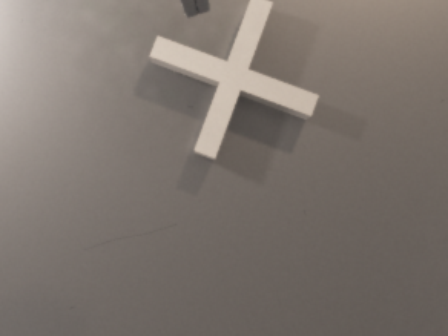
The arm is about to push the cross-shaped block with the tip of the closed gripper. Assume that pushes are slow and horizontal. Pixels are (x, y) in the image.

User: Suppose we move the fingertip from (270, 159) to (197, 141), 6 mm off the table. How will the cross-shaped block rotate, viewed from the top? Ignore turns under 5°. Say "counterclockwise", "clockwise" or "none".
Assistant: clockwise
